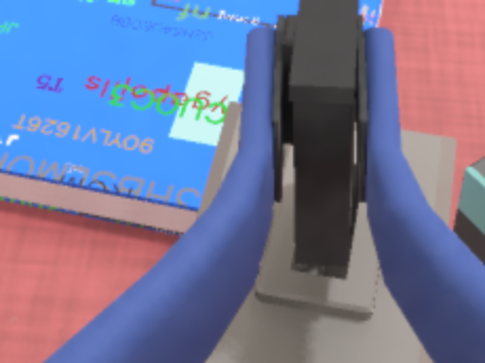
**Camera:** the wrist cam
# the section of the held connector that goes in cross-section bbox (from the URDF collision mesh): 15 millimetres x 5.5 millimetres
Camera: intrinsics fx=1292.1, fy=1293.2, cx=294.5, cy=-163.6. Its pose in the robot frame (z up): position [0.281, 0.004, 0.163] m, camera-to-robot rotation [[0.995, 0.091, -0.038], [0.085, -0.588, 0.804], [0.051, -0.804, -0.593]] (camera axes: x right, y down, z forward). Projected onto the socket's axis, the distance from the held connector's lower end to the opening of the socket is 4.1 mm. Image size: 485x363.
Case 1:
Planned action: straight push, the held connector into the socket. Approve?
No. Tilt the held connector's top 4 deg to the right and 5 deg nearer to the camera, pivoting on its lower end. Turn it 5 deg clockwise, as seen from its top. Shift the held connector 3 mm further from the camera. Then slide it straight in.
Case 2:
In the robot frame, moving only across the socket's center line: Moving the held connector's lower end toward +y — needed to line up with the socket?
yes
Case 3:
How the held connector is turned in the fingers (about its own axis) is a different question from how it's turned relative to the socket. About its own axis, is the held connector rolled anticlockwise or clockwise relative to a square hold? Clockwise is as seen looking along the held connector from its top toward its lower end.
clockwise
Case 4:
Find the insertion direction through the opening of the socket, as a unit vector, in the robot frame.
[0.00, 0.00, -1.00]
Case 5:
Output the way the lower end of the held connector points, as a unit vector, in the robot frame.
[0.07, -0.08, -0.99]
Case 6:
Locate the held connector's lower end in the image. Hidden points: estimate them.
(325, 211)
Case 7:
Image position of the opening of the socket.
(329, 215)
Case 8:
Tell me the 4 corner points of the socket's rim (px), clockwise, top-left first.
(313, 156), (365, 165), (346, 280), (290, 270)
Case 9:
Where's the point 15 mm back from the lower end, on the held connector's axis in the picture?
(326, 107)
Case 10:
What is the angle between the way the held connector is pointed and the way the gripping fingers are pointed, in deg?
90
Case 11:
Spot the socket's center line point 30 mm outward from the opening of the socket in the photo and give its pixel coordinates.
(349, 21)
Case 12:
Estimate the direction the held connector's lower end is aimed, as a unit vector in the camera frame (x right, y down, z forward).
[0.01, 0.85, 0.52]
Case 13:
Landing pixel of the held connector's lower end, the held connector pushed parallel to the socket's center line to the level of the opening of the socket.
(323, 235)
